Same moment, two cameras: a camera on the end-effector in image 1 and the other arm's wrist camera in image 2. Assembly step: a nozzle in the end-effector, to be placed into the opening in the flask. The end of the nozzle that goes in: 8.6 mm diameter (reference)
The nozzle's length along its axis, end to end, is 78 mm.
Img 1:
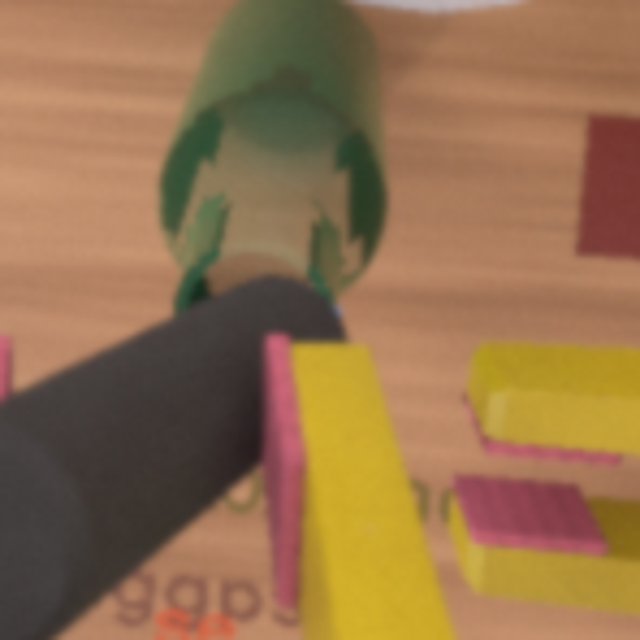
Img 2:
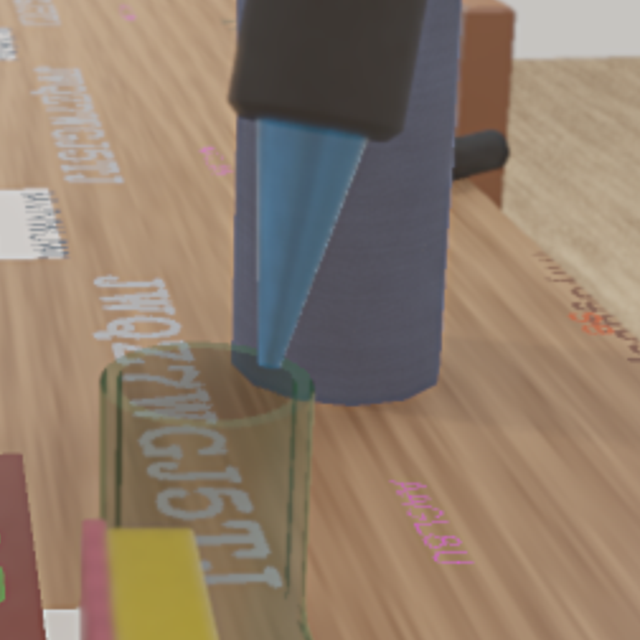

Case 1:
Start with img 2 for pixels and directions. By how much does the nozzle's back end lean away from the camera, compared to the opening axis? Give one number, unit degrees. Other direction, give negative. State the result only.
17
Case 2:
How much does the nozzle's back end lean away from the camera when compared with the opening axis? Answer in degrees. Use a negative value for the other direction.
17
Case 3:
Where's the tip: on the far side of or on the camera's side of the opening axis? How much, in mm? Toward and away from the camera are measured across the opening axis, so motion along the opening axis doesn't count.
camera's side, 8 mm
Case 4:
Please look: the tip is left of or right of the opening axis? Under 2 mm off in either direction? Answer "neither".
right
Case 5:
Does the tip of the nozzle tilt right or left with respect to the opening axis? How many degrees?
left, 9 deg
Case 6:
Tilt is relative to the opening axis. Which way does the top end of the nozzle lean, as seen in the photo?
Right
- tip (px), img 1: [334, 313]
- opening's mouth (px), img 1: [254, 318]
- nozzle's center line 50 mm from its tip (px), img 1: [154, 429]
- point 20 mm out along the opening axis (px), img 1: [241, 404]
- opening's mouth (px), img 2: [206, 382]
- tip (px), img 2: [268, 366]
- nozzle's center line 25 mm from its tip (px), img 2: [326, 46]
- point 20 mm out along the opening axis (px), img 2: [211, 149]
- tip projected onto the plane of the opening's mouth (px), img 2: [266, 424]
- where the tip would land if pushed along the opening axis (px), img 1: [334, 294]
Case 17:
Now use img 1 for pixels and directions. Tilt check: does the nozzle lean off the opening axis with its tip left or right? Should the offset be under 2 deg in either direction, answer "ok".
right
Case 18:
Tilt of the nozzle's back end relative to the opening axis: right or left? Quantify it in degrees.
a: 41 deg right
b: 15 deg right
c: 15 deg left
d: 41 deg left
c
